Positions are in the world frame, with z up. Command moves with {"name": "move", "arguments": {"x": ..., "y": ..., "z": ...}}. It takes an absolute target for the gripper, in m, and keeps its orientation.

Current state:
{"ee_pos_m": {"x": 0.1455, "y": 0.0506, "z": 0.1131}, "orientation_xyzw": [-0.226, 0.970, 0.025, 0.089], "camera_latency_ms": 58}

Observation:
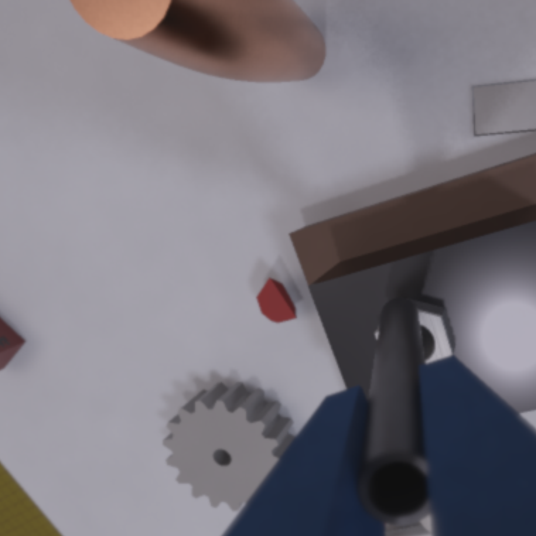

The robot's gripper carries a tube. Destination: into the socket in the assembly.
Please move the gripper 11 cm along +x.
{"name": "move", "arguments": {"x": 0.2555, "y": 0.0506, "z": 0.1131}}
